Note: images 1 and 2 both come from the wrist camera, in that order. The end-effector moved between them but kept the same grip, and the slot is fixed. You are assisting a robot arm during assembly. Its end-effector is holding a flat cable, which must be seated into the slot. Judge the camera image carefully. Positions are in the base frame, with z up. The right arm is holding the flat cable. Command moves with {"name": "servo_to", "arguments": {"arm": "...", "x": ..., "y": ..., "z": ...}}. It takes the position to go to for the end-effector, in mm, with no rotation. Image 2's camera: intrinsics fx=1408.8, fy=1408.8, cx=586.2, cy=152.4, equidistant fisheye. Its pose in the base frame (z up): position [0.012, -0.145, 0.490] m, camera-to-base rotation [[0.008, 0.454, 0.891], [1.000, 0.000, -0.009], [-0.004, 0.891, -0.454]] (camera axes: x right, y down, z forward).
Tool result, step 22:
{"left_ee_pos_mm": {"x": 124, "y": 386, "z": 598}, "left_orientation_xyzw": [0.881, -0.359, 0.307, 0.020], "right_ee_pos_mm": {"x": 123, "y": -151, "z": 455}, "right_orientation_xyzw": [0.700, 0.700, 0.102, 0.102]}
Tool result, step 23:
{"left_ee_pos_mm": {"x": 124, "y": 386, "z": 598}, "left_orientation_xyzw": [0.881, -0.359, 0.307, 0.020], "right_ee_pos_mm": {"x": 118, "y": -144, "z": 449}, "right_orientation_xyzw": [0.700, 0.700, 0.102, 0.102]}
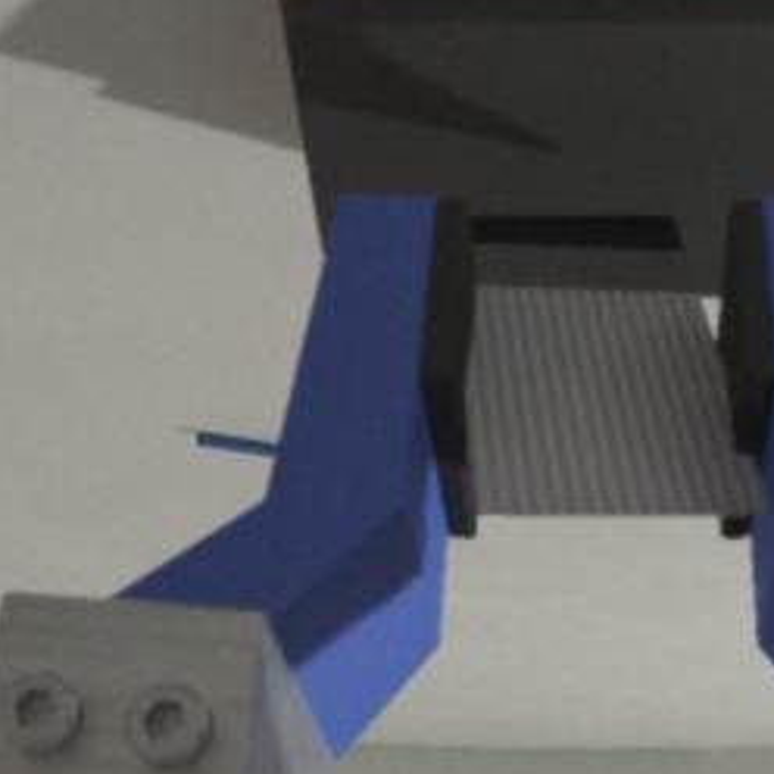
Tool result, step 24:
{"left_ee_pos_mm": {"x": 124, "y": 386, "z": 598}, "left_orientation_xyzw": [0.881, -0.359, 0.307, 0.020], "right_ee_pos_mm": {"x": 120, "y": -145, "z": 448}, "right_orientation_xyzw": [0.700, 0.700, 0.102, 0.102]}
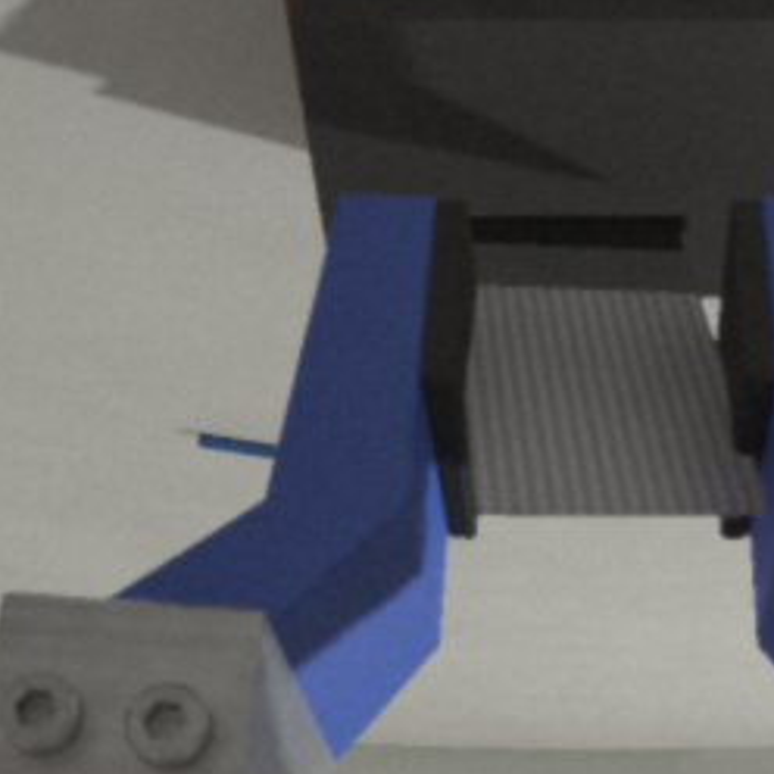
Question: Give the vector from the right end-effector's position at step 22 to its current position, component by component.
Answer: {"x": -3, "y": 6, "z": -7}
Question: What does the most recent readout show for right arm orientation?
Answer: [0.700, 0.700, 0.102, 0.102]
